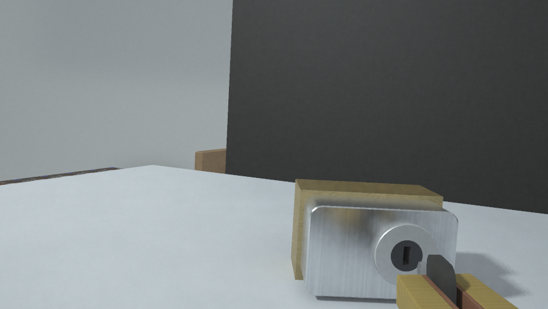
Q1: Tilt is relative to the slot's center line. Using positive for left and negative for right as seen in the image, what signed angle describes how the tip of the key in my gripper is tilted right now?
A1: -8°

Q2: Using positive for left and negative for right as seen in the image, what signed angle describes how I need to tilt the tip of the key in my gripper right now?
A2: 8°

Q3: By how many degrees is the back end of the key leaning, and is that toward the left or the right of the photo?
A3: 8°, toward the left.
